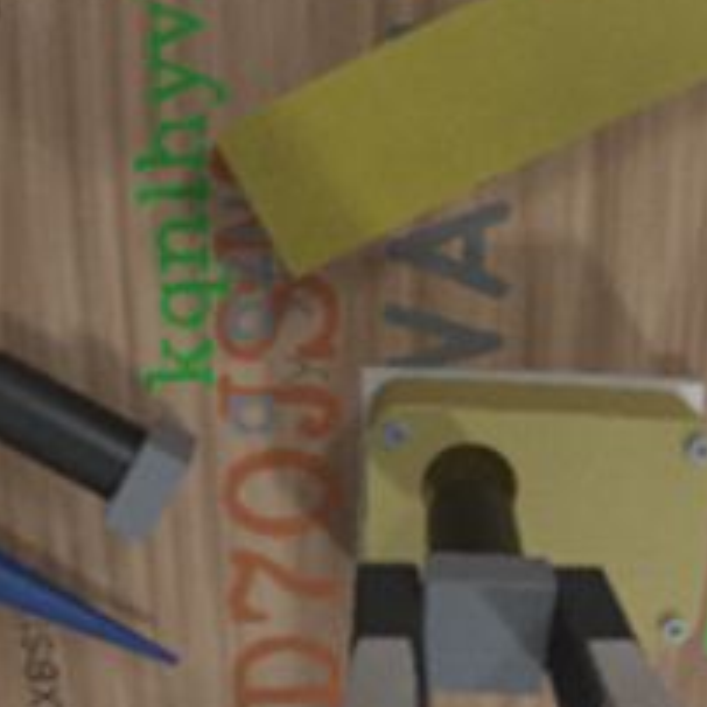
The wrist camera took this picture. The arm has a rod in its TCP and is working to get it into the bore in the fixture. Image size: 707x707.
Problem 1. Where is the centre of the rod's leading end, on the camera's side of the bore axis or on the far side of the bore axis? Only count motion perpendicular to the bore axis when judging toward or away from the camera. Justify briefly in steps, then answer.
Tip at x=470, y=517, bore at x=469, y=489
Gap along the axis ≈ 6.7 mm
Pushed straight in, it lands at x=467, y=505
Its miss has a component of 15.7 px away from the camera
Scale that way ≈ 4.78 px/mm
Offset = 15.7 / 4.78 = 3.3 mm
Final answer: Far side
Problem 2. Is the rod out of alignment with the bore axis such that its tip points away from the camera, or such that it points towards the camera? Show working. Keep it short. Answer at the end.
If it were straight, the rod would be seen about 21° from end-on
It's seen about 23° from end-on
Its tail end leans 23 - 21 = 2° away from the camera, so its tip points towards the camera
Final answer: Towards
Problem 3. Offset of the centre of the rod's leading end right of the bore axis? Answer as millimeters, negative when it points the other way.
-0.8
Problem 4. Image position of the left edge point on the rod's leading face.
x=436, y=523
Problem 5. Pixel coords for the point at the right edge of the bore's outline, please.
x=517, y=480
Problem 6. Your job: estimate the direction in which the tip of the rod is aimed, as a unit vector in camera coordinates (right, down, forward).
[0.04, -0.45, 0.89]
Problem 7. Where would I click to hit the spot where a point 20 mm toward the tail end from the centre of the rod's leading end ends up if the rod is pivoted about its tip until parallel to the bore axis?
x=477, y=558
